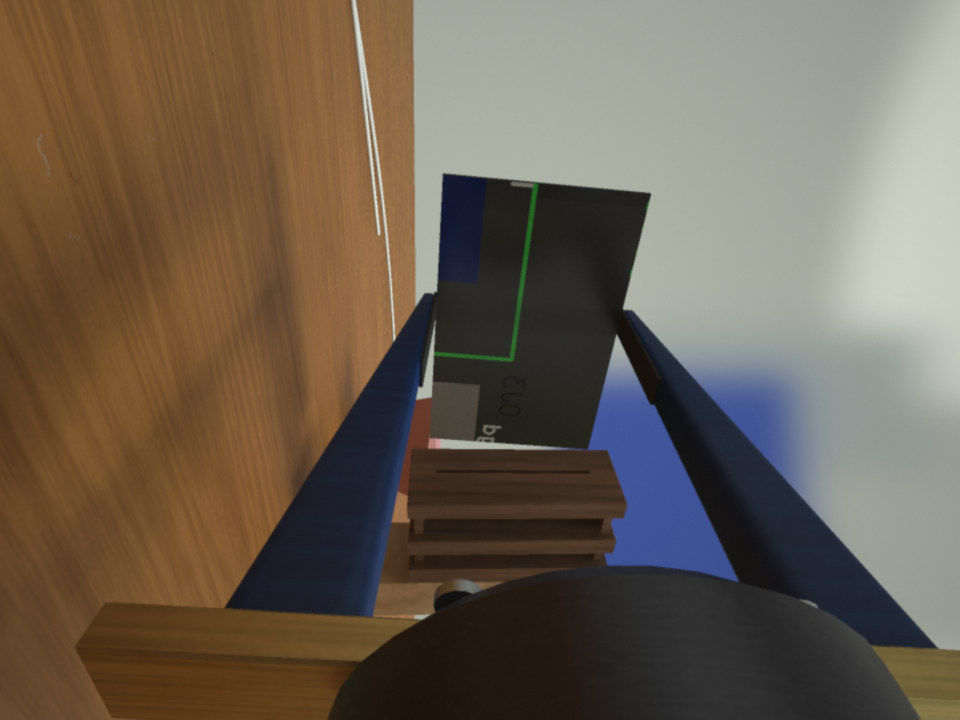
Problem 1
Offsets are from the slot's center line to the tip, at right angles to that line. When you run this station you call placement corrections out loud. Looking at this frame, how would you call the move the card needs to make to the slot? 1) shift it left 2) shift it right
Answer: 2
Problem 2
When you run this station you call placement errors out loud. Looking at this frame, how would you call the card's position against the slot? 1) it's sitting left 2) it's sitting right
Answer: 1
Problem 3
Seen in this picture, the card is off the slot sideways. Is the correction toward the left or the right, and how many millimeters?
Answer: Toward the right, 2.7 mm
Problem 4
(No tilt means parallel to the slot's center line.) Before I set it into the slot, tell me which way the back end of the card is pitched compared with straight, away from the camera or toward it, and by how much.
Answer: Away from the camera by 3°
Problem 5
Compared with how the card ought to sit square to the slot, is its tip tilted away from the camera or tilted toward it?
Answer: Toward it
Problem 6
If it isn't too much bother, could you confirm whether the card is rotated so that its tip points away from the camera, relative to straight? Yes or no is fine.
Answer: No
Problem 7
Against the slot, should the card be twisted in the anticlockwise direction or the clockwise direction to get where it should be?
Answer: anticlockwise
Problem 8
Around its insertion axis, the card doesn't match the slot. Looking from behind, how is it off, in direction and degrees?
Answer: Clockwise by 3°
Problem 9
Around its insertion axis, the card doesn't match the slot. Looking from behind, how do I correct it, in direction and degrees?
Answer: Counter-clockwise by 3°
